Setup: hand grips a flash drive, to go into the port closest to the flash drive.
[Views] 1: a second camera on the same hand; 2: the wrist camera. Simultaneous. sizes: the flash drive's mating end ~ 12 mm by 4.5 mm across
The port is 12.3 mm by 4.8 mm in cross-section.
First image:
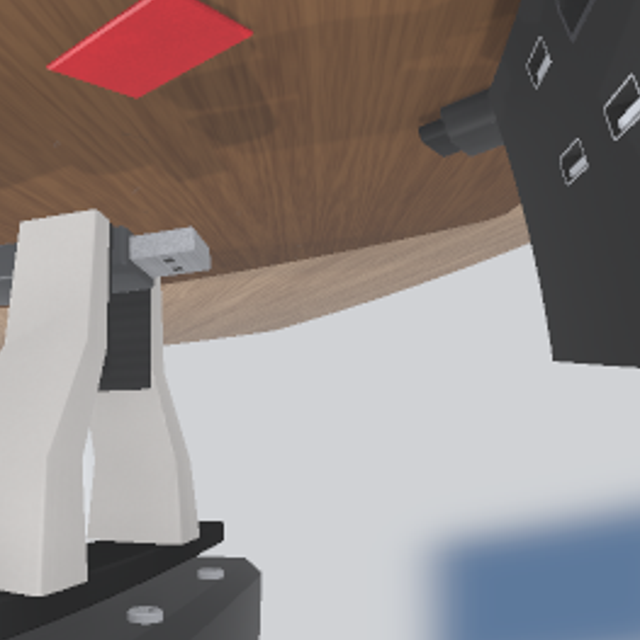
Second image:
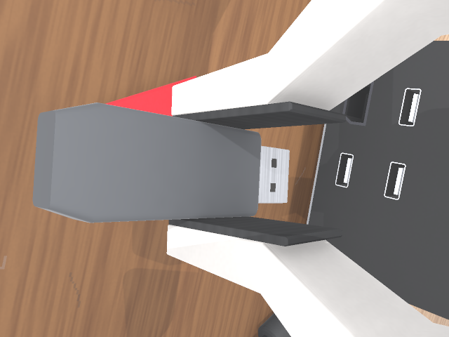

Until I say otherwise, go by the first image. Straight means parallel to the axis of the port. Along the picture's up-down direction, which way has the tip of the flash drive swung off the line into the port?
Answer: Downward

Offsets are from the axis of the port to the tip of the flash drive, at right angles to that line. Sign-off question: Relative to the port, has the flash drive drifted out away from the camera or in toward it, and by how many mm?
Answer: In toward the camera, 1.3 mm
